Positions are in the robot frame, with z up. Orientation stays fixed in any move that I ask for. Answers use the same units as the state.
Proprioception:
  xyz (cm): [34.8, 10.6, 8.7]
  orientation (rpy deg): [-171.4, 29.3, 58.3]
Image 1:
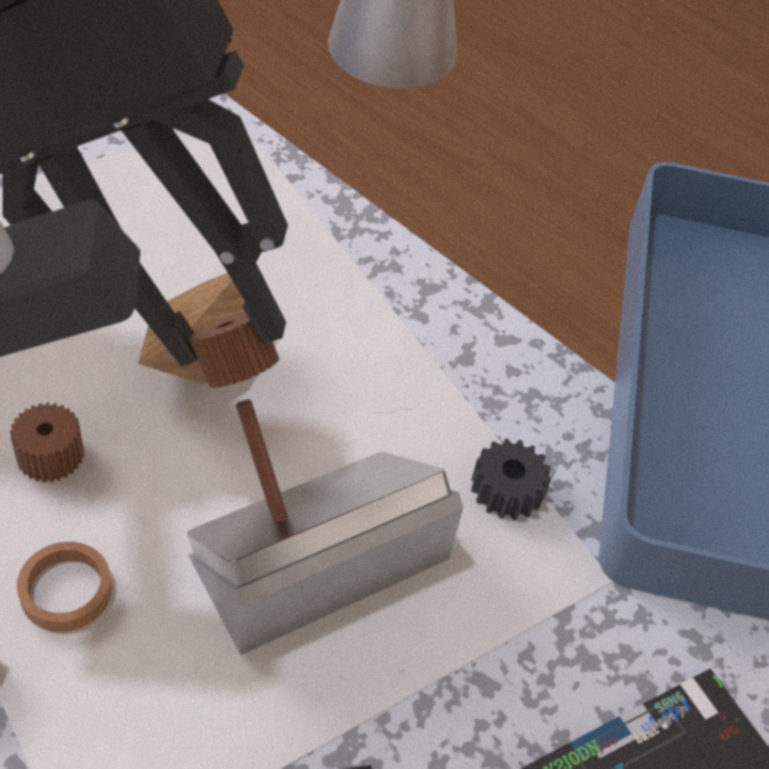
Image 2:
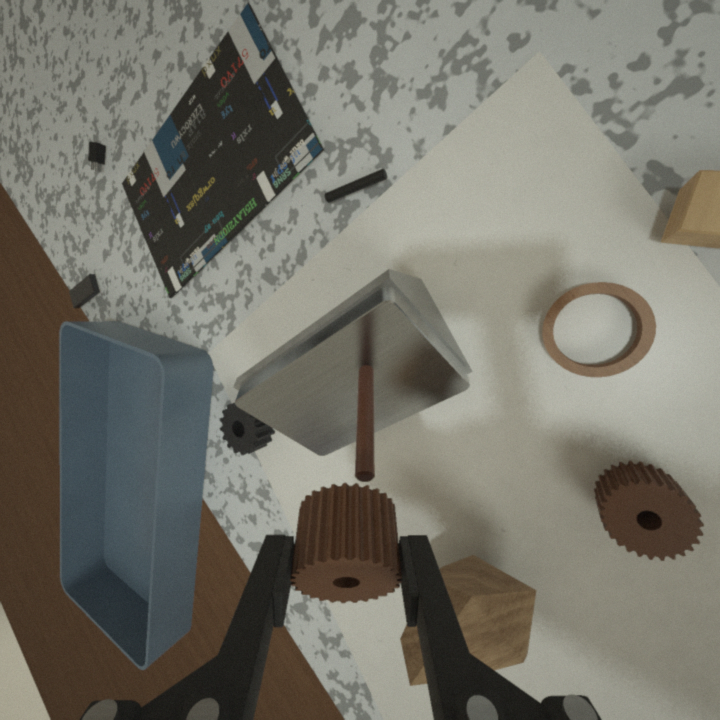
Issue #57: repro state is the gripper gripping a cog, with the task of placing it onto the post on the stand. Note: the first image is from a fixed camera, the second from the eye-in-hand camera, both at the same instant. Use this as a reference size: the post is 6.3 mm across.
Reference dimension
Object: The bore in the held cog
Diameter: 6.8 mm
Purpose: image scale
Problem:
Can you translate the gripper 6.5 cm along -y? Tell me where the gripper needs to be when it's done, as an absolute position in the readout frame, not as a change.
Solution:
[34.8, 4.1, 8.7]
